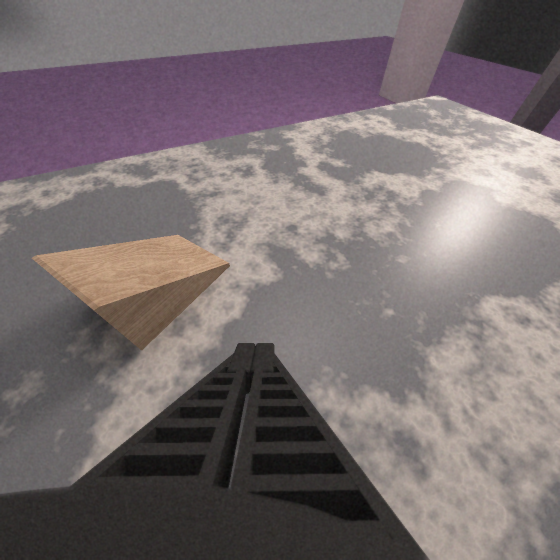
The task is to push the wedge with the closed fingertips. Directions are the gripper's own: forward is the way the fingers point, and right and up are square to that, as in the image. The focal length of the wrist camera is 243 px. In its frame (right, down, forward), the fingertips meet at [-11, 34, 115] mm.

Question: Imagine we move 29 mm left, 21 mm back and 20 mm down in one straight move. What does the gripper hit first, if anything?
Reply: Nothing
